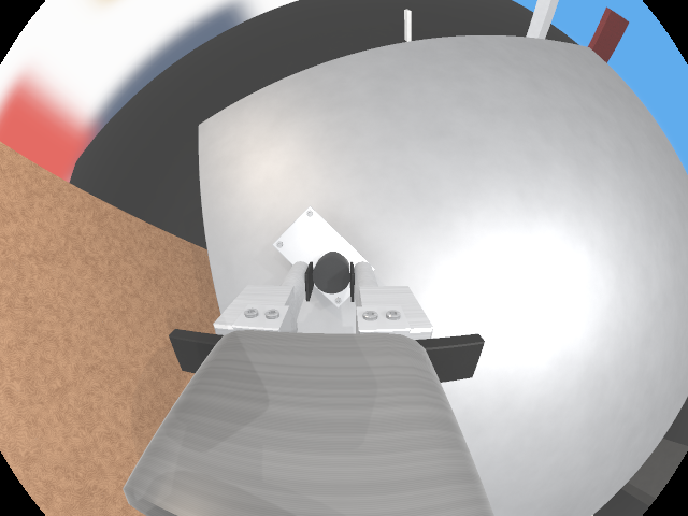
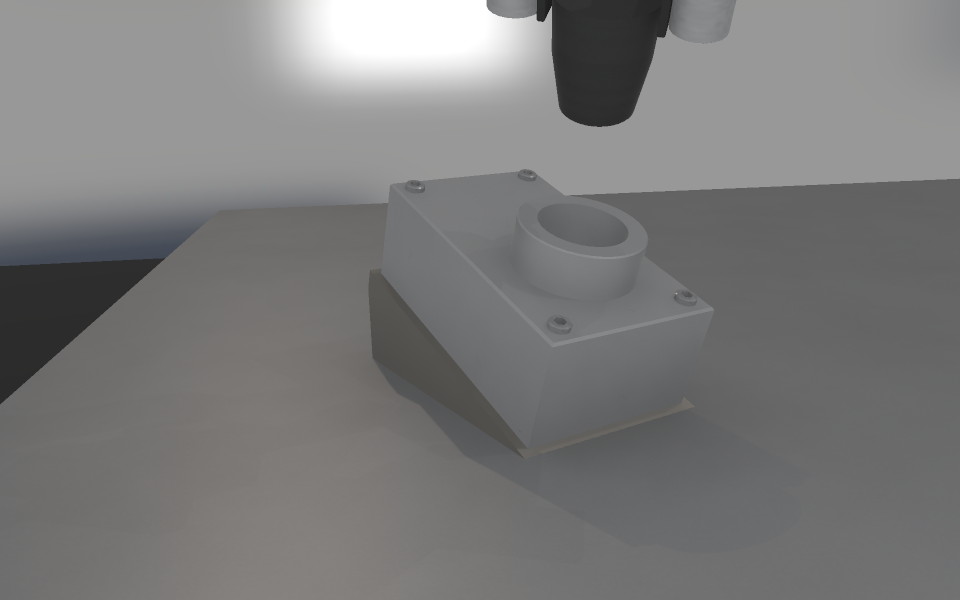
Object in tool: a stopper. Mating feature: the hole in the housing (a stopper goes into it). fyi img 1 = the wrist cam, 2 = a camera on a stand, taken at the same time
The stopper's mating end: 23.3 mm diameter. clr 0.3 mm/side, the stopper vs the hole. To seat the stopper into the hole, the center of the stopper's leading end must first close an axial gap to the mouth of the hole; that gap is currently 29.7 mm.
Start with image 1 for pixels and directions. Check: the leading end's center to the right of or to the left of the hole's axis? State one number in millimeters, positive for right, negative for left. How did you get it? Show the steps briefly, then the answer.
Leading end at [333, 263], hole at [336, 267]
Gap along the axis ≈ 29.7 mm
Pushed straight in, it lands at [331, 262]
Its miss has a component of 4.4 px left
Scale that way ≈ 1.14 px/mm
Offset = 4.4 / 1.14 = 3.9 mm
Answer: -3.9

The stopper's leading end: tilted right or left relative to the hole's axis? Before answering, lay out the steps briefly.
Leading end at [333, 263]
20 mm back along its center line: [332, 272]
If it were straight, that would be at [334, 263]
The difference has a component of 2.3 px left
At about 1.48 px/mm, that's 2.3 / 1.48 = 1.6 mm
Its back end leans asin(1.6 / 20) = 5° that way, so its leading end points right
Answer: Right

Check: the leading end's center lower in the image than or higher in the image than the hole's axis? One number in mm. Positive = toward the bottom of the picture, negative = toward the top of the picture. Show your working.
Leading end at [333, 263], hole at [336, 267]
Gap along the axis ≈ 29.7 mm
Pushed straight in, it lands at [331, 262]
Its miss has a component of 4.9 px toward the top of the picture
Scale that way ≈ 1.14 px/mm
Offset = 4.9 / 1.14 = 4.3 mm
Answer: -4.3

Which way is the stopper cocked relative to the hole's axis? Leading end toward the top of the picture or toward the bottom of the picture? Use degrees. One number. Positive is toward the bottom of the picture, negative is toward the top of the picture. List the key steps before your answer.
Leading end at [333, 263]
20 mm back along its center line: [332, 272]
If it were straight, that would be at [334, 263]
The difference has a component of 8.5 px toward the bottom of the picture
At about 1.48 px/mm, that's 8.5 / 1.48 = 5.7 mm
Its back end leans asin(5.7 / 20) = 17° that way, so its leading end points toward the top of the picture
Answer: -17
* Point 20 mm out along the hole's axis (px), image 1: [337, 268]
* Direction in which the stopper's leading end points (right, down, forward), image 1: [0.00, -0.28, 0.96]
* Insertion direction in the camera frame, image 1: [-0.08, 0.01, 1.00]
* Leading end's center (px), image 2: [596, 104]
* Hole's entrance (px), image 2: [582, 224]
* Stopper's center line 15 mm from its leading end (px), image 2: [602, 48]
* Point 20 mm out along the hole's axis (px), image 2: [600, 151]
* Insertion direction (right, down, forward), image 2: [-0.15, 0.84, 0.52]
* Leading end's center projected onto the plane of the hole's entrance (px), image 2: [571, 214]

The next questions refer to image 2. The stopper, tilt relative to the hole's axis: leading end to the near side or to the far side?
Far side

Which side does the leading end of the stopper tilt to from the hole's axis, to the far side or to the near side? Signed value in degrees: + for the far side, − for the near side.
16
